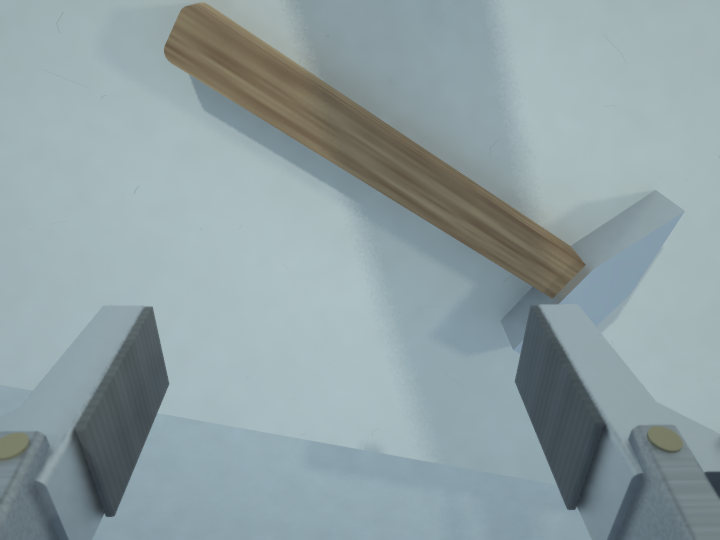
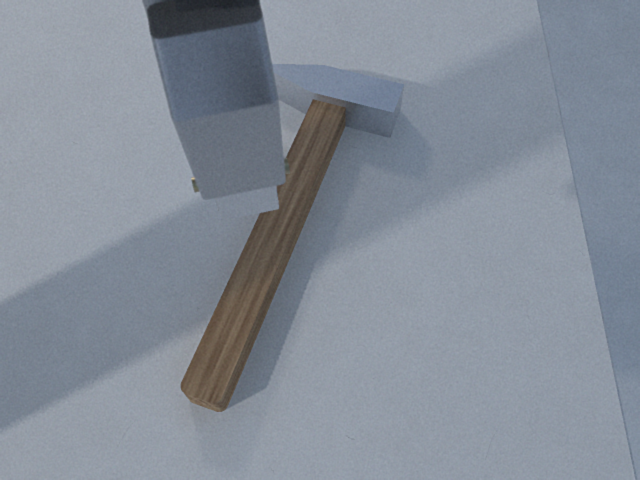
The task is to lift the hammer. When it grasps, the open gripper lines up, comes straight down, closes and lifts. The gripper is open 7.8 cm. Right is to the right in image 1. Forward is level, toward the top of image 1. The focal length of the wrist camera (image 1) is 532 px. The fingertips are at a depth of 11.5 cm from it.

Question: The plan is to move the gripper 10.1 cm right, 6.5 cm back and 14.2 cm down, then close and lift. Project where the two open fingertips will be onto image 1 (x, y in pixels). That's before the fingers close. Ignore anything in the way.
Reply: [467, 270] and [617, 270]

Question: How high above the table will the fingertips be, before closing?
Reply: 1.6 cm

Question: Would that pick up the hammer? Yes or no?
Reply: No

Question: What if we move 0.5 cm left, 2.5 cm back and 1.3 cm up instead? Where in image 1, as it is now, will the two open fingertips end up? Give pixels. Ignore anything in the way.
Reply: [142, 474] and [499, 470]

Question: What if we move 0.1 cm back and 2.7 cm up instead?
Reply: [115, 450] and [566, 445]

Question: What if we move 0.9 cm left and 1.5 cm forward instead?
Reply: [104, 289] and [490, 288]

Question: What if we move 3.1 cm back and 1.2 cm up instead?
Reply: [171, 488] and [516, 483]

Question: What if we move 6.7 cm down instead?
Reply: [222, 217] and [462, 218]

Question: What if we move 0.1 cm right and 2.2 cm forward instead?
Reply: [148, 258] and [544, 258]

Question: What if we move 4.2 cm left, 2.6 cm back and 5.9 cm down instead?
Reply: [102, 300] and [336, 299]

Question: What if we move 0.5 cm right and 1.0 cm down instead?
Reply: [194, 319] and [528, 318]
